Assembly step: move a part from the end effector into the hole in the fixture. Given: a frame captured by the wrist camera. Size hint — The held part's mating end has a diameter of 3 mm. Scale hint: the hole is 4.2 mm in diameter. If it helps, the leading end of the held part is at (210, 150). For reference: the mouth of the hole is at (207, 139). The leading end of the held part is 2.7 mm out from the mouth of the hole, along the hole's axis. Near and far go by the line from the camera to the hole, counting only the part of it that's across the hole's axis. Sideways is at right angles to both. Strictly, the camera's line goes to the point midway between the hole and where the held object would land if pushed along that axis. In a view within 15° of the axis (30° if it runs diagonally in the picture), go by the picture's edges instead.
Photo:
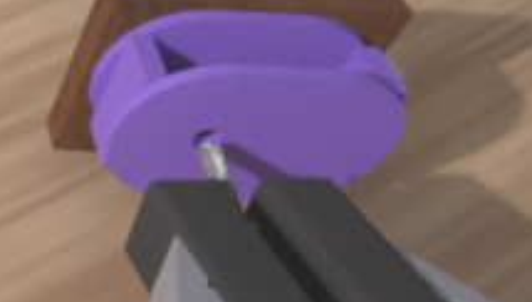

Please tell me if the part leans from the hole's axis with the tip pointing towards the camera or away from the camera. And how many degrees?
away, 10°

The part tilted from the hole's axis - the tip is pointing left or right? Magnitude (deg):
right, 2°
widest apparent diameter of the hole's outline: 32 px
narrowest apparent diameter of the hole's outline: 18 px
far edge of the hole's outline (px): (210, 147)
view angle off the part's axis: 41°
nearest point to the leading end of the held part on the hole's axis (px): (212, 153)
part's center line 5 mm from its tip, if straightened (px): (221, 176)
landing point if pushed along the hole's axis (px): (205, 136)
